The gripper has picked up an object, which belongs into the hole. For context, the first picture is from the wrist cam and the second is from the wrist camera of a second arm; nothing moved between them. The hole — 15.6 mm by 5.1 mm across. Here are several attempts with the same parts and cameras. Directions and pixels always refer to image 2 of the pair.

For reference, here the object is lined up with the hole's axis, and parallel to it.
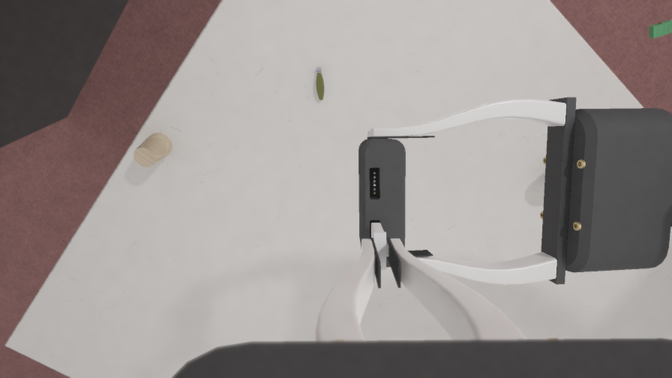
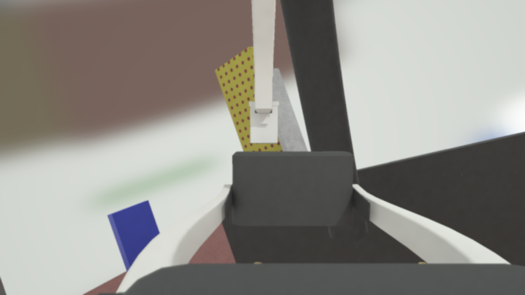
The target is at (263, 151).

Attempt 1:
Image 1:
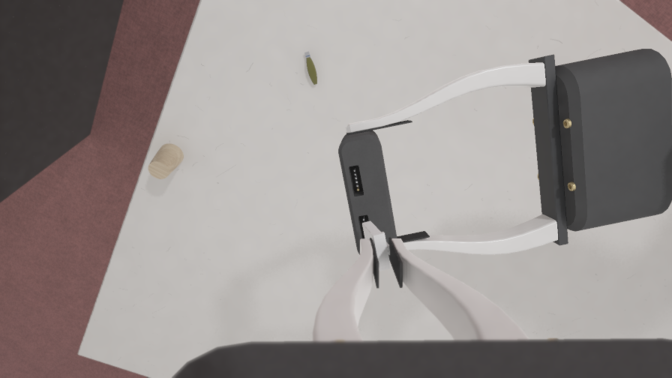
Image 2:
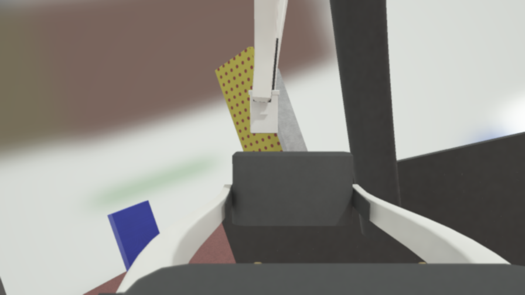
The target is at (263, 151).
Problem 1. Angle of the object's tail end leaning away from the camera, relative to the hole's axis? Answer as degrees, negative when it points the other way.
-13.2

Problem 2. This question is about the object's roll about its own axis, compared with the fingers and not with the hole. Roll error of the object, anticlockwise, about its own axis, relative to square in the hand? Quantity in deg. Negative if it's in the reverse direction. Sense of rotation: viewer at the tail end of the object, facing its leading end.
10.4

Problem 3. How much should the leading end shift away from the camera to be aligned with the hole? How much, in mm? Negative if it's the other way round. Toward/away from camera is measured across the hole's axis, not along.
2

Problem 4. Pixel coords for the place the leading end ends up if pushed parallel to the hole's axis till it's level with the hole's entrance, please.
(264, 151)

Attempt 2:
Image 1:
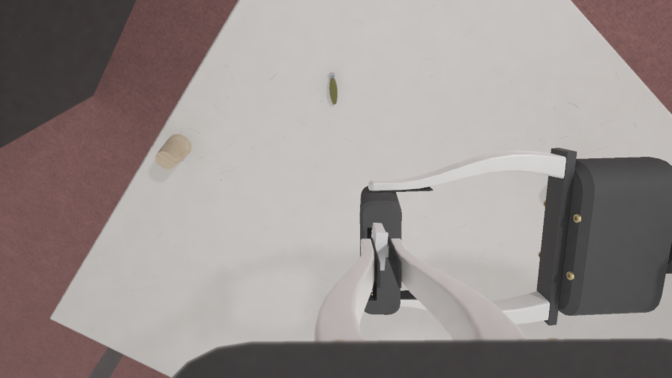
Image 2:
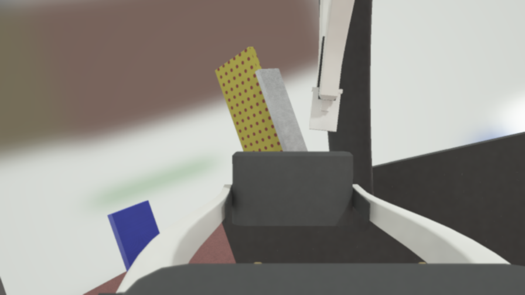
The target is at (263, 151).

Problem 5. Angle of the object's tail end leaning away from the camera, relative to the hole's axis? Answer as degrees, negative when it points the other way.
-2.9

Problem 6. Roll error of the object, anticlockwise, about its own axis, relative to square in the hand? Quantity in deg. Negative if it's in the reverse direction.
-5.8

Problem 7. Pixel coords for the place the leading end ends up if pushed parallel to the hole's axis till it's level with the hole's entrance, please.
(322, 151)

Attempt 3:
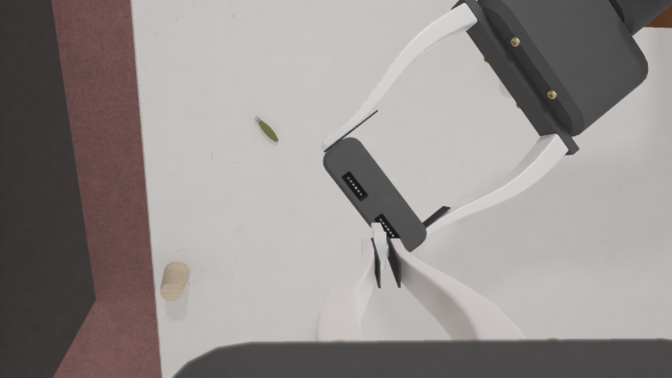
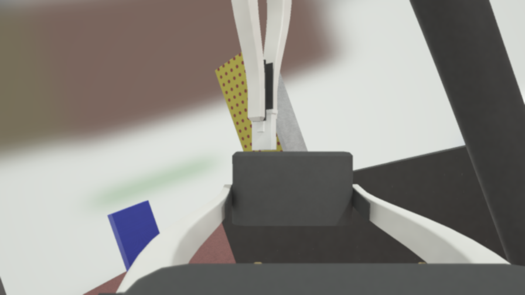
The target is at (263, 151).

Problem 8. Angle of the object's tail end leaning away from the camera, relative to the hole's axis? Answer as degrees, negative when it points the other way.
3.0

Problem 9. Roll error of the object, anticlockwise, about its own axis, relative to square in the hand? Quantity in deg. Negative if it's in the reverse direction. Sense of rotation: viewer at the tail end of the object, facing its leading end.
-0.5

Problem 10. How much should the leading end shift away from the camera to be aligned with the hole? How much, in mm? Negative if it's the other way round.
-7

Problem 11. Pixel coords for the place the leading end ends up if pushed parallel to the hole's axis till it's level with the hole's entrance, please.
(263, 151)
